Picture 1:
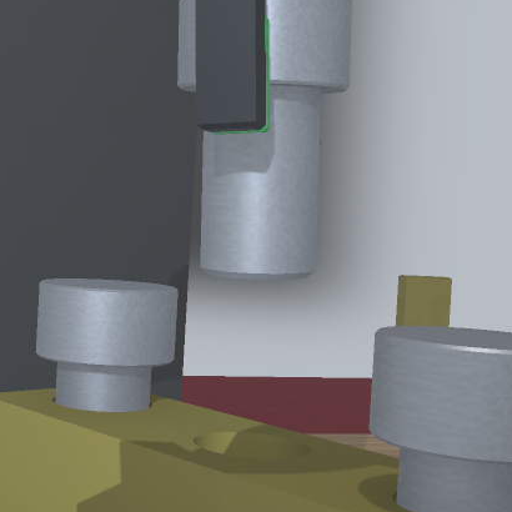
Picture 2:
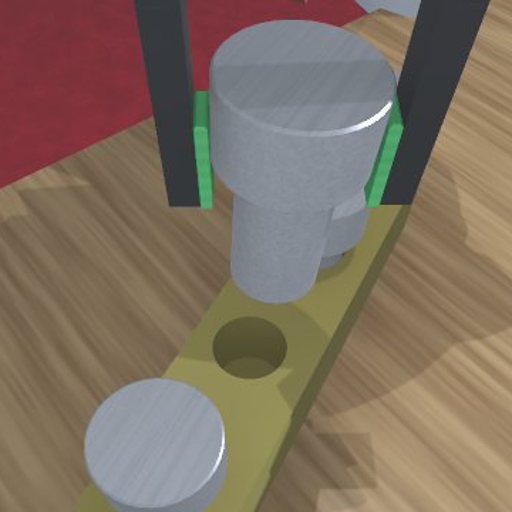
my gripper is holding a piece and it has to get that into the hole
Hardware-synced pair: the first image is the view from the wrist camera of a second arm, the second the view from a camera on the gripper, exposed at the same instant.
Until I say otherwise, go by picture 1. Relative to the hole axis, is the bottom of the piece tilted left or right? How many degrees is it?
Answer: 2° right
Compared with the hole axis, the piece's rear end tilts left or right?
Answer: Left
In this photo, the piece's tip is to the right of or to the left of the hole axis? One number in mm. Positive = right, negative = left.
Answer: -0.8
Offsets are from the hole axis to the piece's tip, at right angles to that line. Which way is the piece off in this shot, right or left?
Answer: It's off to the left.
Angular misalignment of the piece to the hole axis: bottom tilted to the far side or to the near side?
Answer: Far side
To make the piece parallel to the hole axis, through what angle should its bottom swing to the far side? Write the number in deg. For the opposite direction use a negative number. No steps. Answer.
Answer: -3
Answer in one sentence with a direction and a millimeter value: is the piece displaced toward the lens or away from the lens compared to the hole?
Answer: It is displaced 5.2 mm toward the lens.
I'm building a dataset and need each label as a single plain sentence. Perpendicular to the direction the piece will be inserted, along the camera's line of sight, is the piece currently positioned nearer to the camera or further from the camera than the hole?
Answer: It is positioned nearer to the camera.
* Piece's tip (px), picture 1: (257, 274)
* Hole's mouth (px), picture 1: (251, 444)
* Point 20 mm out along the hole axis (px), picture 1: (258, 333)
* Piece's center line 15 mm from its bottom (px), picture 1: (259, 188)
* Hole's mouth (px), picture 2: (249, 346)
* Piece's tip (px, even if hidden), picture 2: (273, 271)
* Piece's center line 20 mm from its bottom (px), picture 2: (283, 206)
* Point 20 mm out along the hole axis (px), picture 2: (250, 302)
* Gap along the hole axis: 30.9 mm
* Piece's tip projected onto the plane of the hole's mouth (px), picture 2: (268, 344)
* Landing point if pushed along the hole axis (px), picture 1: (246, 450)
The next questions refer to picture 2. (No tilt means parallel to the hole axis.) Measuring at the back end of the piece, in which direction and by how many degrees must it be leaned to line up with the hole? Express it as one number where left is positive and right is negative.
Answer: +3°
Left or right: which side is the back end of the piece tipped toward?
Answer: Right
